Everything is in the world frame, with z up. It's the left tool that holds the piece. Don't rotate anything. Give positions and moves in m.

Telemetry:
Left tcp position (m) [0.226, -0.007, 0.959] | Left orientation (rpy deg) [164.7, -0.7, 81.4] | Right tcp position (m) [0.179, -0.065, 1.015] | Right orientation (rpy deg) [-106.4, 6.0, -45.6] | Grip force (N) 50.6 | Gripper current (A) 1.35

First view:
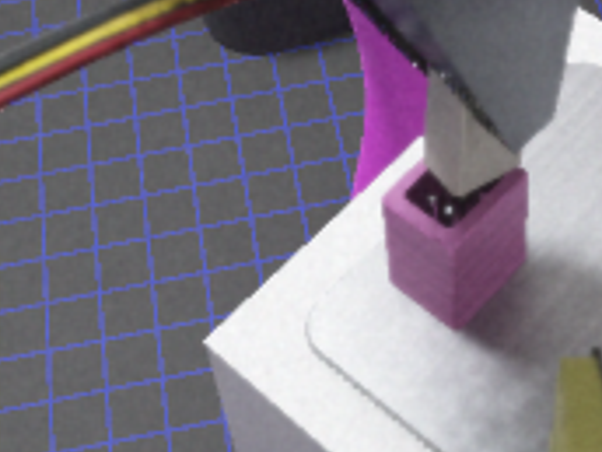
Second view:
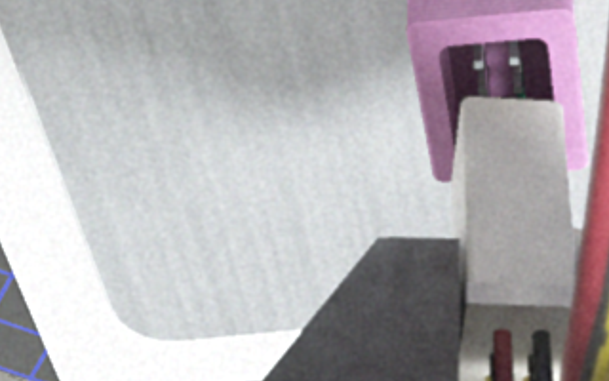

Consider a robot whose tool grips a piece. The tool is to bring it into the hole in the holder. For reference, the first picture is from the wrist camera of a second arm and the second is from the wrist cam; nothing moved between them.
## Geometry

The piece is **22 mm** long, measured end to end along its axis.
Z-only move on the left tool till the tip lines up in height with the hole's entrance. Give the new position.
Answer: [0.226, -0.007, 0.958]
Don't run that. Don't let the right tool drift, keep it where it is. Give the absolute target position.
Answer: [0.179, -0.065, 1.015]
